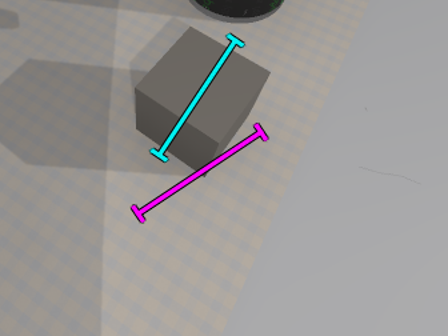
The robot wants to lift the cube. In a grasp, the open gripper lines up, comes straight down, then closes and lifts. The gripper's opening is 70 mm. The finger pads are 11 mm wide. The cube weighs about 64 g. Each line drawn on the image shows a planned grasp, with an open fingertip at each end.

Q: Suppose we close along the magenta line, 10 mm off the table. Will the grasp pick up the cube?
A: No
